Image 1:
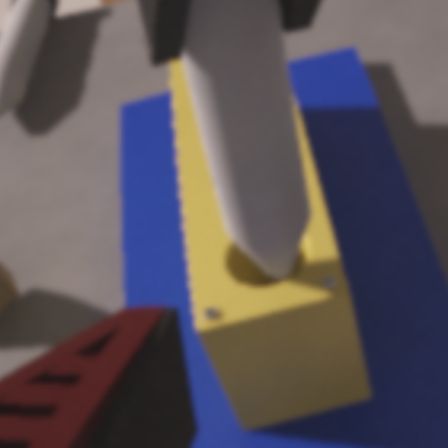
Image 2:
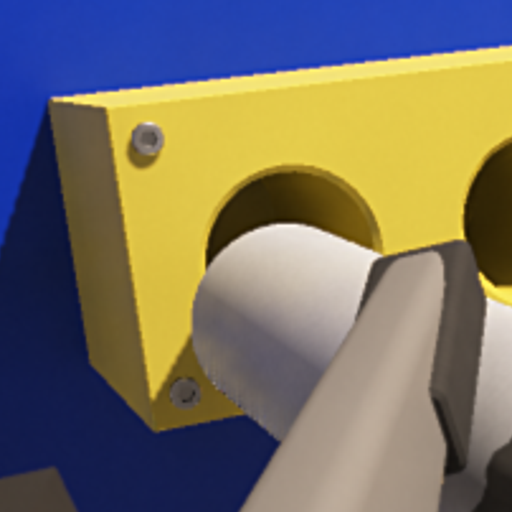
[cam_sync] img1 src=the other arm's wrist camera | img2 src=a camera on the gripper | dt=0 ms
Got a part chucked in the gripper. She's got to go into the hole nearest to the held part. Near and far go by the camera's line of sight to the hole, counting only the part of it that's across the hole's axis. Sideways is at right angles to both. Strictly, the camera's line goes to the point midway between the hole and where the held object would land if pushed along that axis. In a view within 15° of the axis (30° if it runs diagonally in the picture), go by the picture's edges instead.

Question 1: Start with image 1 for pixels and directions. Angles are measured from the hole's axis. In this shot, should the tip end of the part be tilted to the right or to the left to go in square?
It should be tilted to the right.

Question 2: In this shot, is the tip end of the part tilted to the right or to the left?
It's tilted to the left.

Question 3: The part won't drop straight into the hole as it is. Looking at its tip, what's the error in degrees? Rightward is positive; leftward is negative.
-2.5°

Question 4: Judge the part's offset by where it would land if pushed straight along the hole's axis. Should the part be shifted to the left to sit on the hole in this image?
Yes

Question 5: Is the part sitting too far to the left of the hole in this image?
No

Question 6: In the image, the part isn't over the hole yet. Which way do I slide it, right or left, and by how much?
Left, 2.7 mm

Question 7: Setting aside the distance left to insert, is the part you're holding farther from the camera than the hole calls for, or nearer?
Nearer

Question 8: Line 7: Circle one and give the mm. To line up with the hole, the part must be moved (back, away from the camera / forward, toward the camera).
Back, away from the camera, 10.0 mm
